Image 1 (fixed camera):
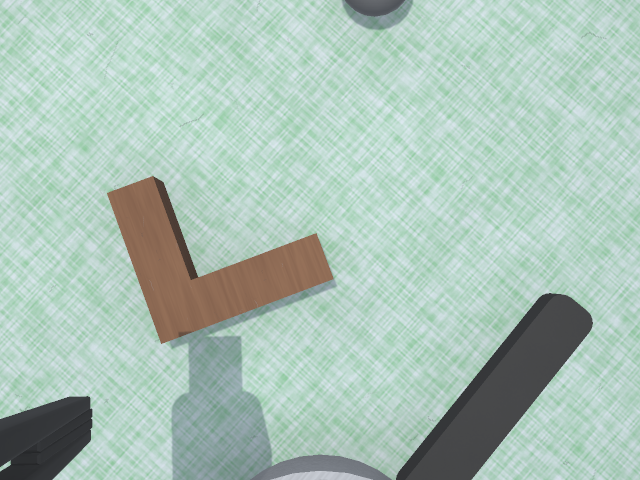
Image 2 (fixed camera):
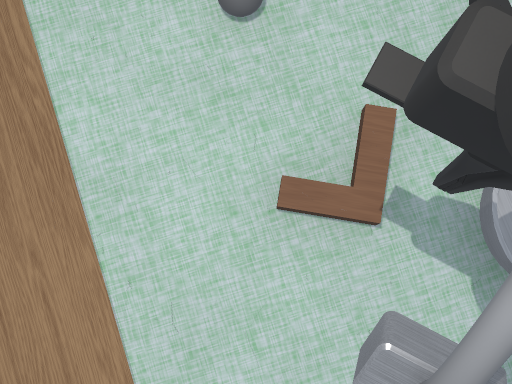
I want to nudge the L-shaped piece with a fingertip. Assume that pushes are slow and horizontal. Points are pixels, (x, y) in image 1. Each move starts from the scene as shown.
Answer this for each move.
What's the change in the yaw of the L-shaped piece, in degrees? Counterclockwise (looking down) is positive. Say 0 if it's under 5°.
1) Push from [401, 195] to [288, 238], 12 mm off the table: 0
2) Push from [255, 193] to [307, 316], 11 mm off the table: -36
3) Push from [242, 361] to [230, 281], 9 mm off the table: 10
